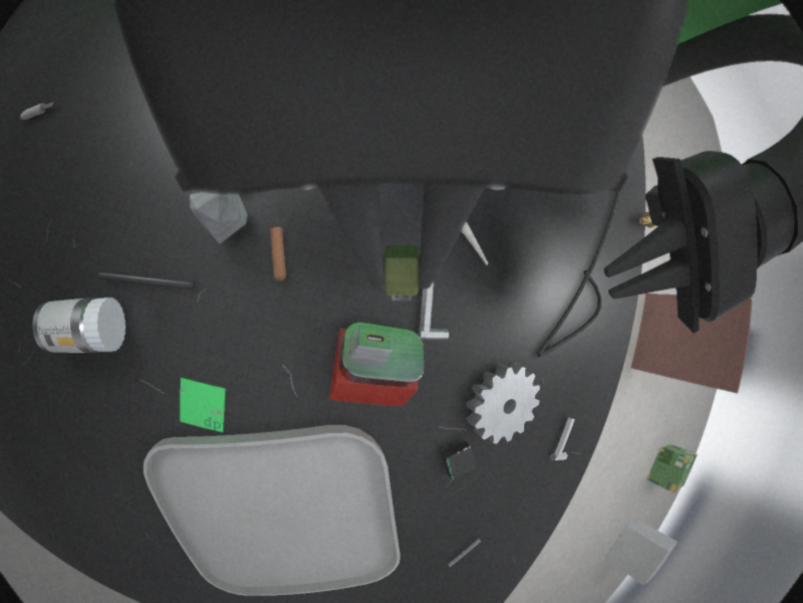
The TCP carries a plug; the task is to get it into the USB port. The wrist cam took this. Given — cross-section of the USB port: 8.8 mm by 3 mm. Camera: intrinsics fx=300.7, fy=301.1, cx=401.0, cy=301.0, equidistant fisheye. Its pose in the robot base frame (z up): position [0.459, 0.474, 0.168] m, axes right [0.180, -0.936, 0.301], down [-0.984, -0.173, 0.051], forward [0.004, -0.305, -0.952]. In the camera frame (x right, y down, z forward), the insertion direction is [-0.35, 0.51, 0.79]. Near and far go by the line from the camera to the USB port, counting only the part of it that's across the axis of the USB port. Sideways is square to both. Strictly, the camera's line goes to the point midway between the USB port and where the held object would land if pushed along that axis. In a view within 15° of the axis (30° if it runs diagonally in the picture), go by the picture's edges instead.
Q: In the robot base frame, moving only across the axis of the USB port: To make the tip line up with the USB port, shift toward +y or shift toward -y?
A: +y

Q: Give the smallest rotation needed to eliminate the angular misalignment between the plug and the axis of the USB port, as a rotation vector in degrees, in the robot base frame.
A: [17, 0, -11]

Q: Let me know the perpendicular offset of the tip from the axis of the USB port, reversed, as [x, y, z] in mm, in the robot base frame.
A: [-4.5, 2.5, 3.0]

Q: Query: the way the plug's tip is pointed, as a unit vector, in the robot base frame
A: [-0.52, -0.35, -0.78]

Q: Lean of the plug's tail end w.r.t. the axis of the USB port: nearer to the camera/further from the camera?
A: nearer

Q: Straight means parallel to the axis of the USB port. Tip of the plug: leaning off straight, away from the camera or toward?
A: Away

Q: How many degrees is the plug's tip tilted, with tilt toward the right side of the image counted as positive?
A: 18°

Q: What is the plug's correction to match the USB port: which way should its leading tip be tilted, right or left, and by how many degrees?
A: Left, 18 degrees

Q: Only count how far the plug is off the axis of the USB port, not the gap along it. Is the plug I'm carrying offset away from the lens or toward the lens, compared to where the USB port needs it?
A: It's offset away from the lens.

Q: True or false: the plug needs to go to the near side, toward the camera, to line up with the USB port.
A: True
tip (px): [401, 298]
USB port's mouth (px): [375, 338]
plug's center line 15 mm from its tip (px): [401, 276]
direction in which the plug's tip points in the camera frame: [0.00, 0.53, 0.85]
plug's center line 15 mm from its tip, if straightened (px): [415, 278]
